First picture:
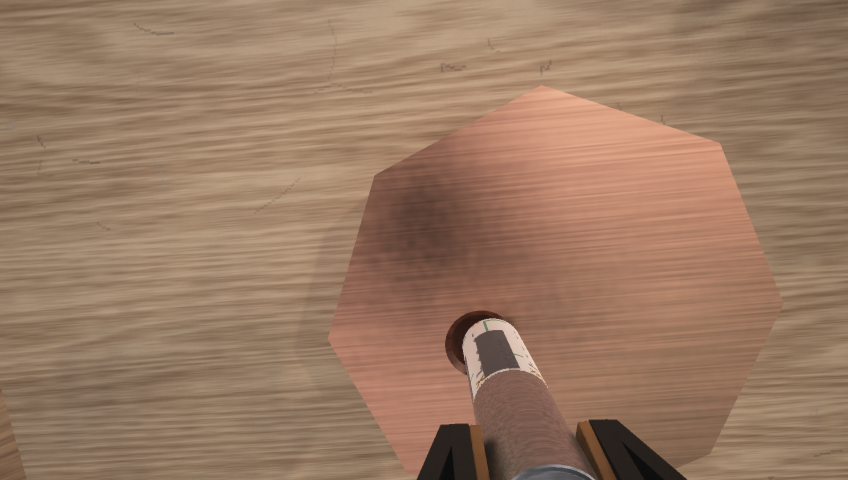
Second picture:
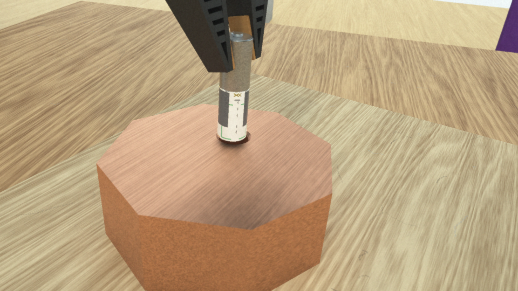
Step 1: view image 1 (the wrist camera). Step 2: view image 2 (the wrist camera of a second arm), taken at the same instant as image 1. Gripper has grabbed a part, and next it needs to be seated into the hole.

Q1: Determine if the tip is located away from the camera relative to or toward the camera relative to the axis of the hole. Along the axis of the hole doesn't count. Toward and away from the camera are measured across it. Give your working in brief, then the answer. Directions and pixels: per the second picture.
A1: The second picture: tip at (231, 134), hole at (233, 135)
The first picture: tip at (491, 345), hole at (480, 344)
Let g be the gap along the axis, d the offset away from the second picture's camera, and s the offset to the right in the second picture
s ≈ -1.0 mm
In the second picture it looks 0.4 mm out along the axis: 0.88 g + 0.48 d = 0.4
In the first picture it looks 2.5 mm across the axis (right is positive): -0.94 d - 0.35 s = 2.5
Solving: g = 1.7 mm, d = -2.3 mm
Final answer: toward

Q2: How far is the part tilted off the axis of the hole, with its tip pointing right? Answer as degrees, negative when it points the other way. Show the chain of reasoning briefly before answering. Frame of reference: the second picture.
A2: Tip at (231, 134)
50 mm back along its center line: (237, 35)
If it were straight, that would be at (235, 35)
The difference has a component of 1.3 px right
At about 2.27 px/mm, that's 1.3 / 2.27 = 0.6 mm
Its rear end leans asin(0.6 / 50) = 1° that way, so its tip points left
Final answer: -1

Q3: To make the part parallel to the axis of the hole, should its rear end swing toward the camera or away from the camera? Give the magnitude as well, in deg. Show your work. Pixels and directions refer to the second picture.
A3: Tip at (231, 134)
50 mm back along its center line: (237, 35)
If it were straight, that would be at (235, 35)
The difference has a component of 0.3 px toward the camera
At about 0.64 px/mm, that's 0.3 / 0.64 = 0.5 mm
Its rear end leans asin(0.5 / 50) = 1° that way, so its tip points away from the camera
Final answer: 1 degree away
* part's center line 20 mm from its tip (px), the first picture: (506, 388)
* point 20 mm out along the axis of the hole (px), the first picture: (492, 387)
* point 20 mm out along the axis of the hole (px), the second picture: (235, 99)
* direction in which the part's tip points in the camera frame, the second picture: [-0.08, 0.86, 0.50]
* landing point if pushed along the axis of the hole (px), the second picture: (231, 137)
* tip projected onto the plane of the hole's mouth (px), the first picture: (490, 342)
